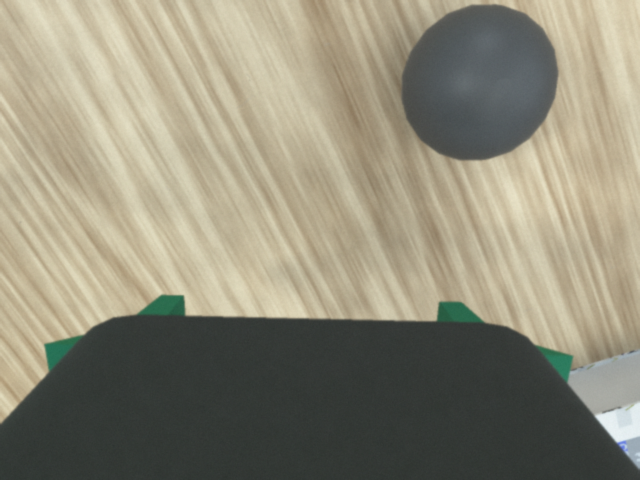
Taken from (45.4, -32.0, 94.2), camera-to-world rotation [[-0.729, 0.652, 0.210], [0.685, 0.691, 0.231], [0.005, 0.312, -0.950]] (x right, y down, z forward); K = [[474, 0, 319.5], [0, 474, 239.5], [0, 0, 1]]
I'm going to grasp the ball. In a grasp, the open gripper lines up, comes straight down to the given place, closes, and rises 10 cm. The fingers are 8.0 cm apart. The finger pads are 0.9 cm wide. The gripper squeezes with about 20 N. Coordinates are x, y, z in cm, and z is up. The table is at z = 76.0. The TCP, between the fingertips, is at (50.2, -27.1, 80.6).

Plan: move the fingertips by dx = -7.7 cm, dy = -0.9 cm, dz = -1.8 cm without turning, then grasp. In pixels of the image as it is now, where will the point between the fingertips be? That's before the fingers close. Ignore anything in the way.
(471, 113)

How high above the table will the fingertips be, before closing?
2.8 cm

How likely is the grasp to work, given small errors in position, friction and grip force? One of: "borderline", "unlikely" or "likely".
likely
